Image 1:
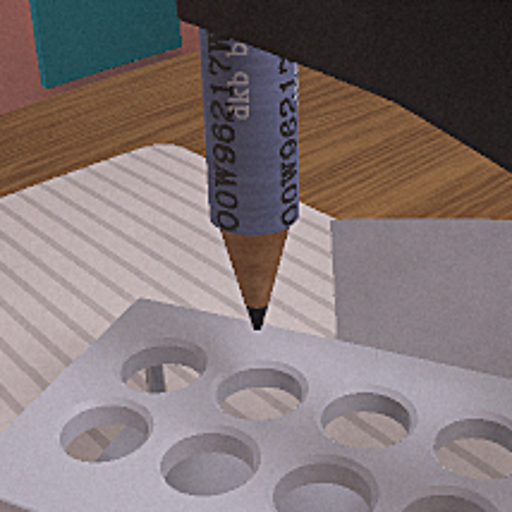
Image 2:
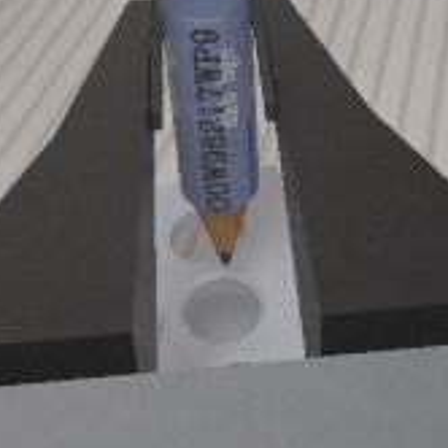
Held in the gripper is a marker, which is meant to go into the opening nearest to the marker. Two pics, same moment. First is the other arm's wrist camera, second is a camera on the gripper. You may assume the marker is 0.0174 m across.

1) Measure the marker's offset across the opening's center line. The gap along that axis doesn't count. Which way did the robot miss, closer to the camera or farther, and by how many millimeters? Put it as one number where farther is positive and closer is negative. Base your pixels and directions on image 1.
+2.4 mm
